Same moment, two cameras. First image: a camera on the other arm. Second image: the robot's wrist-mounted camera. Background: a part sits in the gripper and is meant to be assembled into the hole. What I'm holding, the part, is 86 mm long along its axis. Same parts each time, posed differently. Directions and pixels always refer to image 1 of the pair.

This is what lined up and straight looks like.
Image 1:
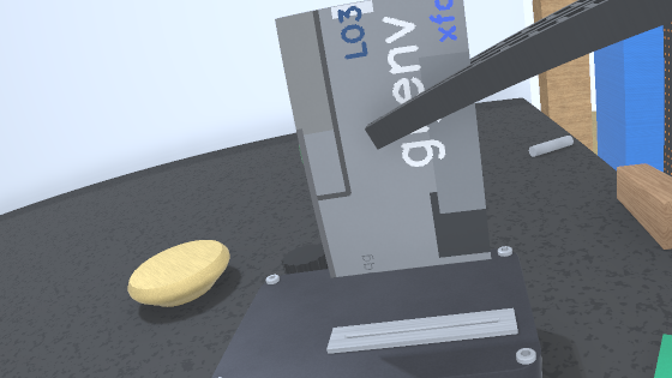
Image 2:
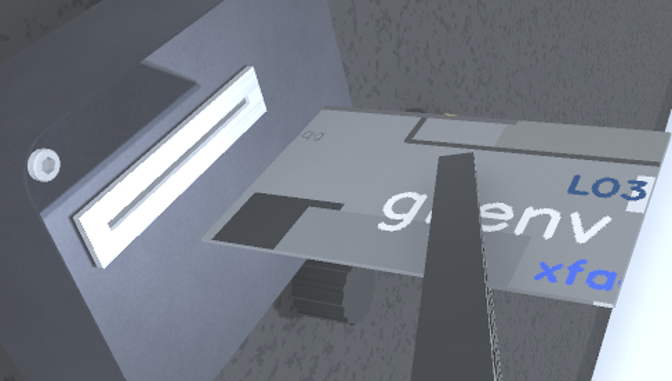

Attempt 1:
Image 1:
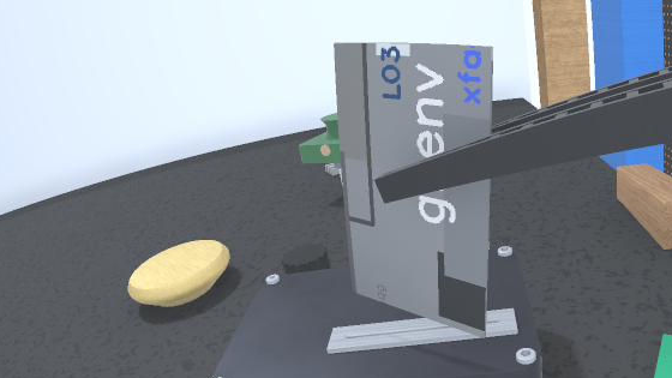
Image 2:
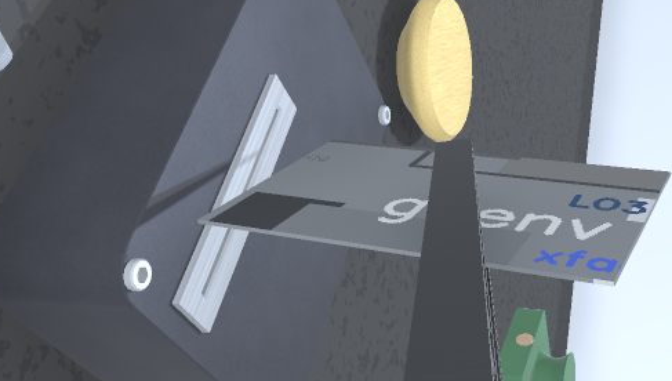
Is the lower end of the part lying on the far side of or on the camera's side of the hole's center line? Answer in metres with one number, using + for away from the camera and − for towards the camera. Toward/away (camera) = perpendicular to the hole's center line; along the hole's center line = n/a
-0.007
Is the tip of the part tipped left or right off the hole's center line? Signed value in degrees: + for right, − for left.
-7

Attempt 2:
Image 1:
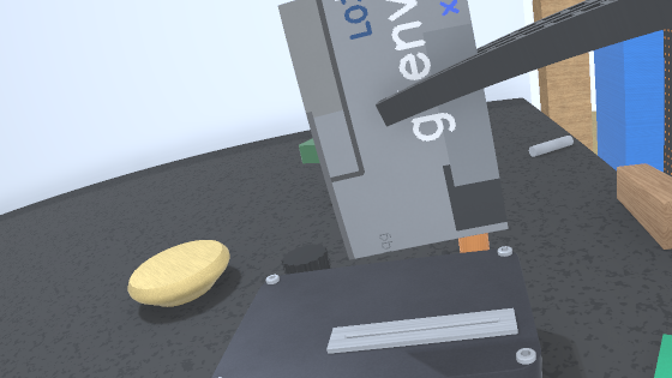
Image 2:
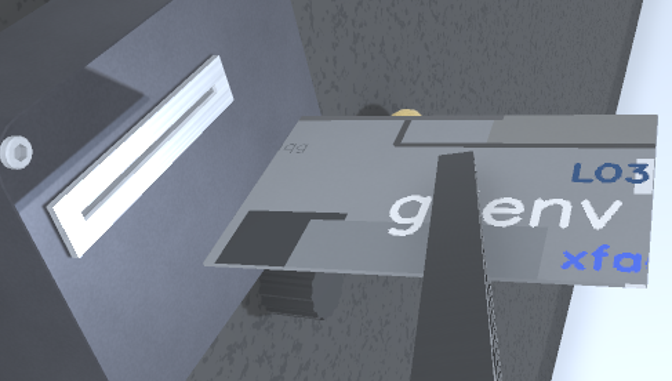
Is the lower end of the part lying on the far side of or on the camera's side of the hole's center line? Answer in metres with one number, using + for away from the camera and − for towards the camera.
0.003
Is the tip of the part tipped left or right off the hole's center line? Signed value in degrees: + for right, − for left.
4

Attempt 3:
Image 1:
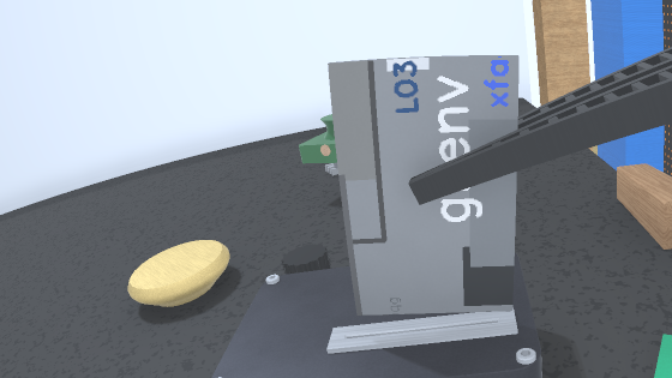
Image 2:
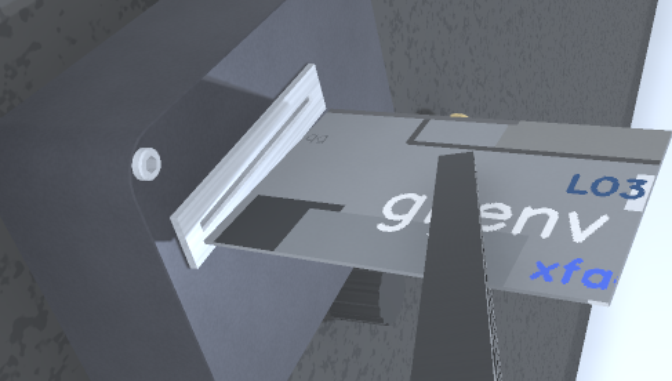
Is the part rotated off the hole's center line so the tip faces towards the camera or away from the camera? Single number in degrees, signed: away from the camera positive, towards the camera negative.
2
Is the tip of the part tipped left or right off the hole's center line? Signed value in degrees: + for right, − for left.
-5
